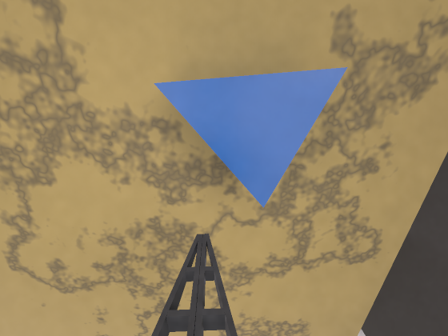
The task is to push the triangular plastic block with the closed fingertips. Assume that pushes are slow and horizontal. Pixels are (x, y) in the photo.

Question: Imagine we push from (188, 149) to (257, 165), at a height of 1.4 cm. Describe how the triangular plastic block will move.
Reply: It slides, and turns counterclockwise by about 25° (seen from above).
